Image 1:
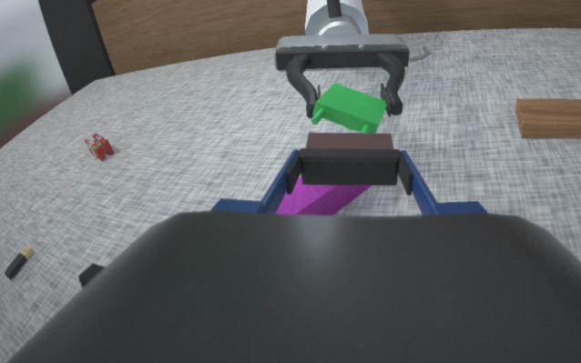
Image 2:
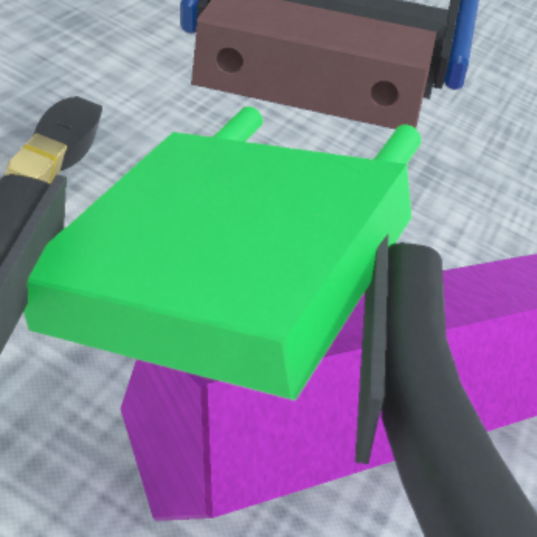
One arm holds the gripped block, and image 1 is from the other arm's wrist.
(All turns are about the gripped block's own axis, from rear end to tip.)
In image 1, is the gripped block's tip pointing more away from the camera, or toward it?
Toward

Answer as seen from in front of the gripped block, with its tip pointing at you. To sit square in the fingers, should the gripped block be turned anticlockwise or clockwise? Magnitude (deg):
Anticlockwise, 16°

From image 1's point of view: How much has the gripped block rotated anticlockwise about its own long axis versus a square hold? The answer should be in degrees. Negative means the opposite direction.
-16
